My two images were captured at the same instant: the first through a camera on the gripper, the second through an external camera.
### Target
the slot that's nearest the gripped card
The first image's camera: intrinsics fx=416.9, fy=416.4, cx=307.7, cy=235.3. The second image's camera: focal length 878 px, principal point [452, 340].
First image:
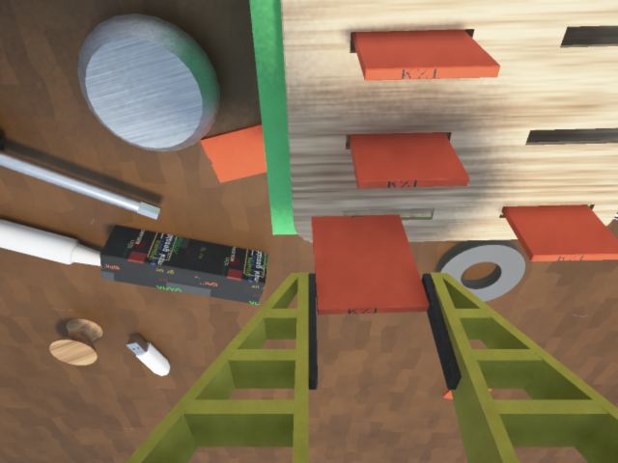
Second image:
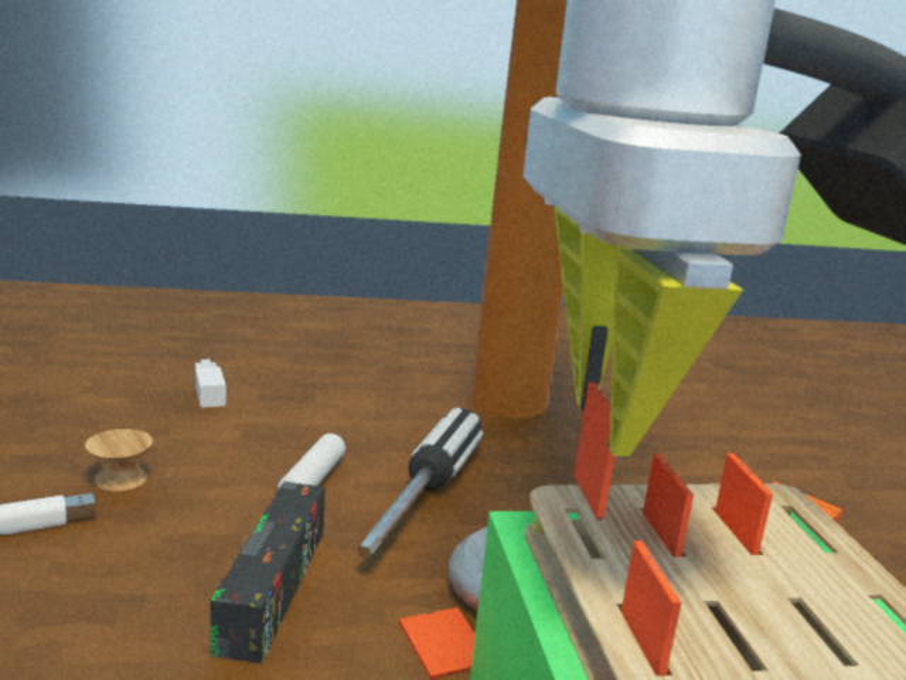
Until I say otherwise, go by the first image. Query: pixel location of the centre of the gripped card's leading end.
[355, 218]

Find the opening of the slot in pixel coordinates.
[388, 214]

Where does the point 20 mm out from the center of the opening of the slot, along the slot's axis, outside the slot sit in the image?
[400, 263]

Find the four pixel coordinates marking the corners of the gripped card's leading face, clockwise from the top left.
[311, 216], [399, 214], [398, 220], [311, 222]

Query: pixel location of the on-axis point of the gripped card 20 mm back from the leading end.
[365, 270]

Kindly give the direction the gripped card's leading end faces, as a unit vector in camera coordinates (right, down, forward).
[-0.04, -0.66, 0.75]

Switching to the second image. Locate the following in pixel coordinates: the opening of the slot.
[584, 532]

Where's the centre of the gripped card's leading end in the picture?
[587, 497]

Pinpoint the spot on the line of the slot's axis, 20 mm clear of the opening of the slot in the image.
[594, 470]

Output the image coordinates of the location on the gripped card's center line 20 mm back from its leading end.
[598, 437]

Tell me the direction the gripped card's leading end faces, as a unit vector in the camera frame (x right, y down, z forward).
[-0.09, 0.93, 0.36]

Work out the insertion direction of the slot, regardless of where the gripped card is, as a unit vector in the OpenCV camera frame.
[-0.09, 0.94, 0.34]

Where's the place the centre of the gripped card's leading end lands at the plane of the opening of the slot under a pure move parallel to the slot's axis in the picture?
[585, 513]

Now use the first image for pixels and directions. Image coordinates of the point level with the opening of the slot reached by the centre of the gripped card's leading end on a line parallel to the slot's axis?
[353, 205]

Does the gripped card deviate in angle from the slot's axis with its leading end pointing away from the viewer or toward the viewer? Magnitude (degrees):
0°

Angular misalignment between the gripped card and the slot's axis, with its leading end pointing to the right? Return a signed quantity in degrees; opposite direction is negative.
-2

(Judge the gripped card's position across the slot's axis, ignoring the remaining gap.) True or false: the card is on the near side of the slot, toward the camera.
True

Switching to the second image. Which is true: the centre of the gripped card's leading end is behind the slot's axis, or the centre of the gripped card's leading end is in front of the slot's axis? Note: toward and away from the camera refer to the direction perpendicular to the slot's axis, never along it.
behind

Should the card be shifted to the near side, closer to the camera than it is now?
Yes
